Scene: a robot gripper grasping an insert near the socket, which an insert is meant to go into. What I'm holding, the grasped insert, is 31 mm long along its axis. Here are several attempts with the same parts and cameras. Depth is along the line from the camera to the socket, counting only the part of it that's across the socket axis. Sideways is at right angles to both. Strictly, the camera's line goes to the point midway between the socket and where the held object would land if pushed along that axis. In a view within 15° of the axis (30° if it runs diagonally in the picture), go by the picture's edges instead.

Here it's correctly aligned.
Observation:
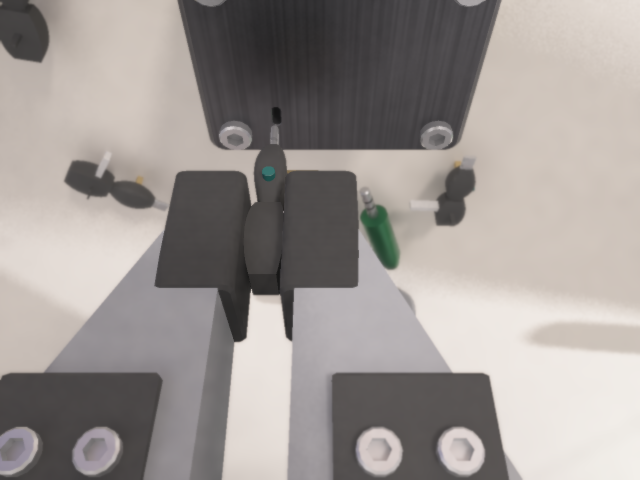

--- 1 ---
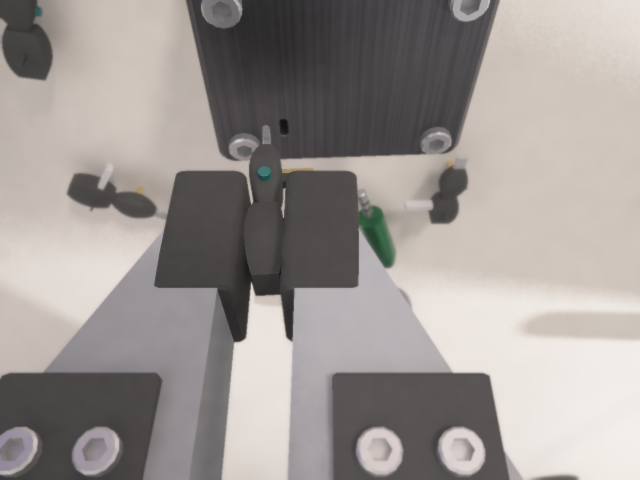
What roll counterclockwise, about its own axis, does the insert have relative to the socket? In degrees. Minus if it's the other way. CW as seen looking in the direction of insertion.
0
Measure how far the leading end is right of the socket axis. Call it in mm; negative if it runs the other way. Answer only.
-3.1
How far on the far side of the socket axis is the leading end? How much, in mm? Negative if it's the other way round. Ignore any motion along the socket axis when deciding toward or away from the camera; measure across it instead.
-4.2
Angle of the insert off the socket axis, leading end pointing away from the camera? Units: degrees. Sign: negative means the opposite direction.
0
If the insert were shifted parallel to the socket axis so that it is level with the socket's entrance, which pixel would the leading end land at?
(267, 110)
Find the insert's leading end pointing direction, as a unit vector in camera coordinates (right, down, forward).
[-0.06, -0.82, 0.57]

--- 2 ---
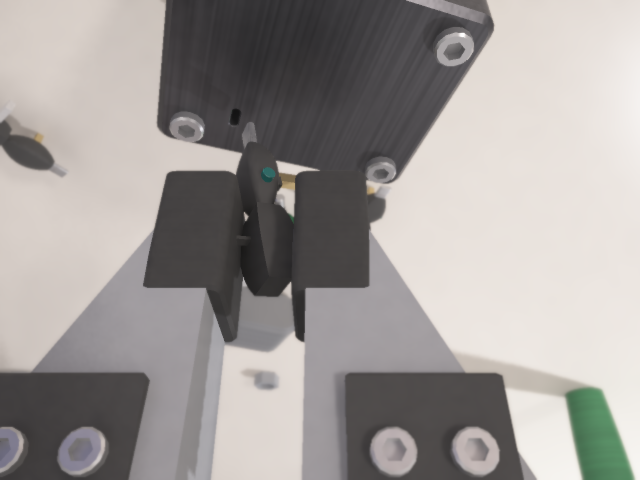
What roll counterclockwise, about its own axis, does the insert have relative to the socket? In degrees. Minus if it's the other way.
-9
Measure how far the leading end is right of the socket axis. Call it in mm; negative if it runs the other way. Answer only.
2.5
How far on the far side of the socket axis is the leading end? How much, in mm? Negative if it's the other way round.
-0.8
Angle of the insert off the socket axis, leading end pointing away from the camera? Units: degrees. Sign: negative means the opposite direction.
-1
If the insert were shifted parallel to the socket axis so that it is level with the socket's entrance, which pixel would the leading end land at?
(249, 117)
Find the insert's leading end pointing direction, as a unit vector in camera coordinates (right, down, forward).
[-0.19, -0.84, 0.50]

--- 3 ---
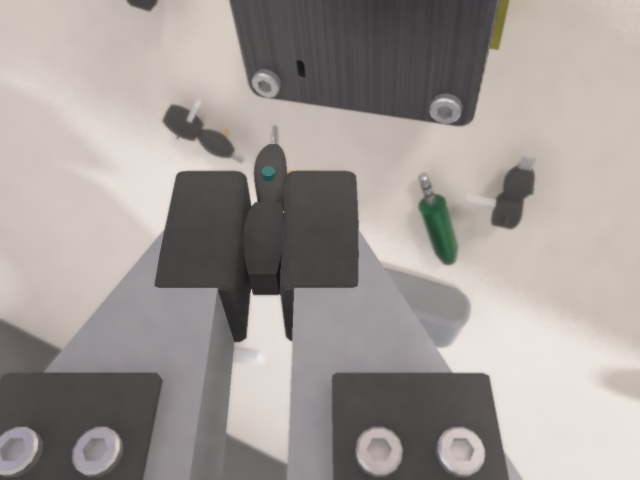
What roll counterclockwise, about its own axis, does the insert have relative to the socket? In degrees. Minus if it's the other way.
-5
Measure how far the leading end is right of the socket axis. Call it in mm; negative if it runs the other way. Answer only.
1.4
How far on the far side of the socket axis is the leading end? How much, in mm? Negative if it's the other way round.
-2.6
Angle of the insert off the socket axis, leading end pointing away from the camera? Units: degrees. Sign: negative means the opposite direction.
8
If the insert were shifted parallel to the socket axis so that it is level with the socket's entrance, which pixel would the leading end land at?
(311, 64)
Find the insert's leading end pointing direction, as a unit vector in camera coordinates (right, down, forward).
[0.00, -0.82, 0.58]

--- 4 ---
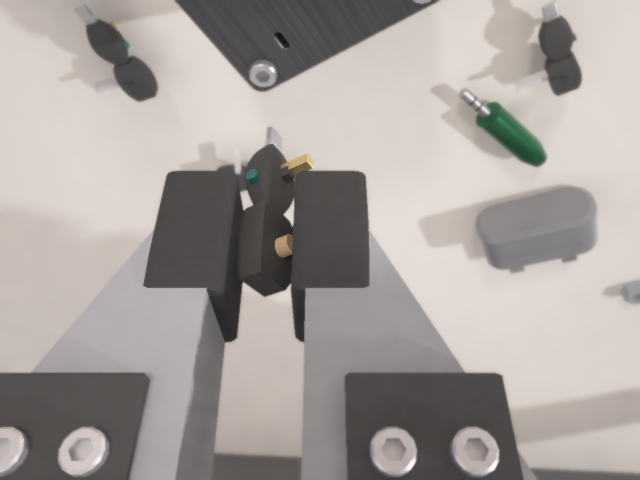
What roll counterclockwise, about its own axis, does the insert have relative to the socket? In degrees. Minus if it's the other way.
0
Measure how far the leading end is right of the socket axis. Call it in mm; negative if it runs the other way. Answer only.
0.0
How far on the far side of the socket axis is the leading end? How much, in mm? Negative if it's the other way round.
0.0
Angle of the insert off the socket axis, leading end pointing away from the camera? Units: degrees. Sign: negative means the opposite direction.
0
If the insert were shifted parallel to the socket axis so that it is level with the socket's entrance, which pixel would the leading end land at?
(282, 40)
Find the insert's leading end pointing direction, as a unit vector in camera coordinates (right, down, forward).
[0.00, -0.81, 0.58]
